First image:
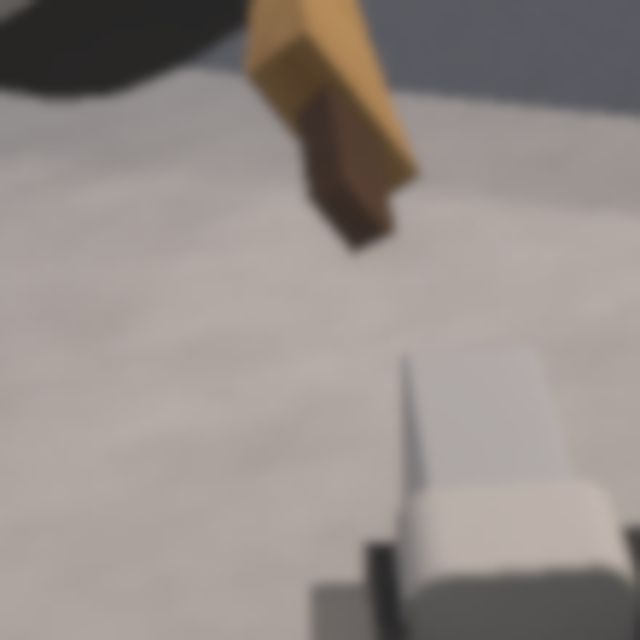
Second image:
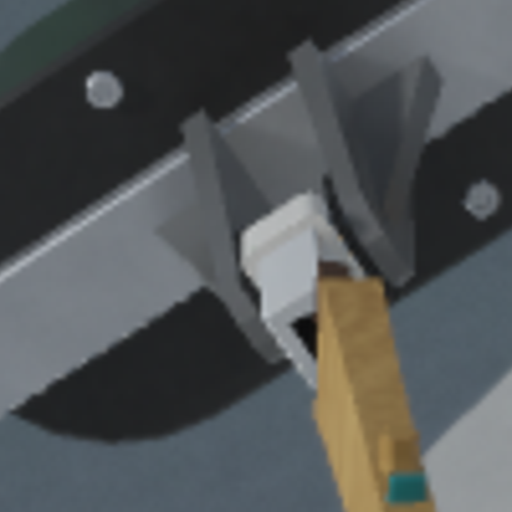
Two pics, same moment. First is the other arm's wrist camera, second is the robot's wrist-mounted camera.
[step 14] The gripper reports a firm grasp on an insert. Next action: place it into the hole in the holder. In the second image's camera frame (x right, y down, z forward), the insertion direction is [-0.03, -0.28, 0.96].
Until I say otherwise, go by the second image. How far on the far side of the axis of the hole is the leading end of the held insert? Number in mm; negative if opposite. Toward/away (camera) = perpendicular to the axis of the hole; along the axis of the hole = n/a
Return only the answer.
-9
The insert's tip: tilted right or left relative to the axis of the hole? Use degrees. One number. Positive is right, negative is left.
-1.7
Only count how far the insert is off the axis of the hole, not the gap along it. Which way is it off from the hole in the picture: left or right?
Right
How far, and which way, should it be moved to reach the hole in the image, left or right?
2 mm left
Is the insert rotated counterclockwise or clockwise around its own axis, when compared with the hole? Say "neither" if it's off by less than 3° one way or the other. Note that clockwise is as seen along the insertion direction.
Clockwise
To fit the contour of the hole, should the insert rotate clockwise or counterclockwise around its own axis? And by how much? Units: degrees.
35.1° counterclockwise
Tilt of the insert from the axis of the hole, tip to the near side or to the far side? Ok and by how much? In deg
1.3° to the near side
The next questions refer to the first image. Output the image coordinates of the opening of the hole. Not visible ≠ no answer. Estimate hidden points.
[467, 426]
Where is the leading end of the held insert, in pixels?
[351, 219]
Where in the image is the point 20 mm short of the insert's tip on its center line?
[329, 102]
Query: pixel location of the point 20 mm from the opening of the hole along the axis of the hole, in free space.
[434, 268]
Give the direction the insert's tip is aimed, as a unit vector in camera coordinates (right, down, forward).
[0.05, 0.22, -0.97]
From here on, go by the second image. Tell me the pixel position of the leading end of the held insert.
[330, 283]
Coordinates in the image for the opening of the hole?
[319, 337]
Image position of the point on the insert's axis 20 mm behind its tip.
[353, 369]
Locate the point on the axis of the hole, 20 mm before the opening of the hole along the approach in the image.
[332, 419]
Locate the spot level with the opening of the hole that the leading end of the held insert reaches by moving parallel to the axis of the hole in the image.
[323, 245]
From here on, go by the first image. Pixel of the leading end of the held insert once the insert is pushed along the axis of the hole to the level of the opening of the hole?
[362, 305]
